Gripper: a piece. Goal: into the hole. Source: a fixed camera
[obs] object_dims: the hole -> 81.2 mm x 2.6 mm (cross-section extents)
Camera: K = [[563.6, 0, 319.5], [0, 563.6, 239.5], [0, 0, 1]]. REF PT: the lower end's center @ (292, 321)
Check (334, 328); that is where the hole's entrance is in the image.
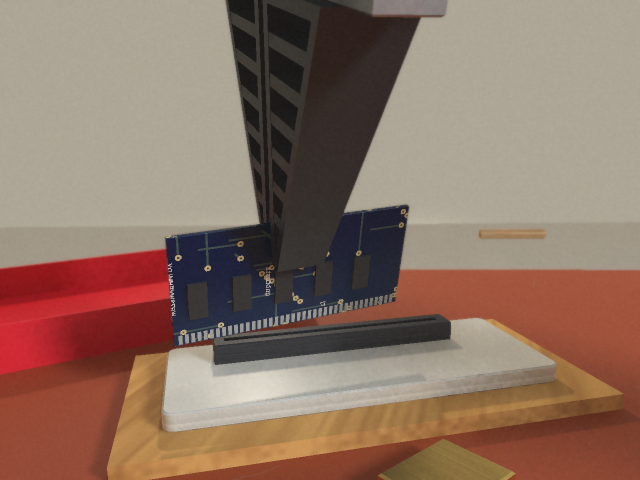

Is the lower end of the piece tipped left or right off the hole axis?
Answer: Left

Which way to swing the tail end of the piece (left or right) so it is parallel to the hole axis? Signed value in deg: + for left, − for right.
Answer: 4

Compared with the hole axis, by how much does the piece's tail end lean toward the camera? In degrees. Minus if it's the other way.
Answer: 19

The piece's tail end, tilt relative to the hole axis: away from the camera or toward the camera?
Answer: Toward

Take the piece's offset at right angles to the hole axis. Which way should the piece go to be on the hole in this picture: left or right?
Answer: right

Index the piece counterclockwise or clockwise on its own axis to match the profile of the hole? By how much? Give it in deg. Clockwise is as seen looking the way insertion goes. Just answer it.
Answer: Clockwise, 10 degrees

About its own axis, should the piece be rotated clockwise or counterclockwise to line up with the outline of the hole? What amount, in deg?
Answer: Clockwise, 10 degrees

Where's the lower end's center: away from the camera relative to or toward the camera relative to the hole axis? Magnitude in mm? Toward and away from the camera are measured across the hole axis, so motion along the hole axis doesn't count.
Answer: Toward, 15 mm

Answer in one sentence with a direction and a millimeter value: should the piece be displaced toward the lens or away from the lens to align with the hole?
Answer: It should be displaced 15 mm away from the lens.

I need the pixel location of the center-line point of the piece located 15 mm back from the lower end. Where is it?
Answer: (293, 284)

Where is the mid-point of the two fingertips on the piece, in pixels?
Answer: (292, 257)

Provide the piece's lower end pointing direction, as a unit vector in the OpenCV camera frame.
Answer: [-0.06, 0.87, 0.48]

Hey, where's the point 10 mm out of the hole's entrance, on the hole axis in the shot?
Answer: (333, 302)

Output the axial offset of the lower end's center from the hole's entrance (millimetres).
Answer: 8 mm

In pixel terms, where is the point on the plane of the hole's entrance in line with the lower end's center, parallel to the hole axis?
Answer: (293, 344)

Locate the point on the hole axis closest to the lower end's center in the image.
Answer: (333, 307)
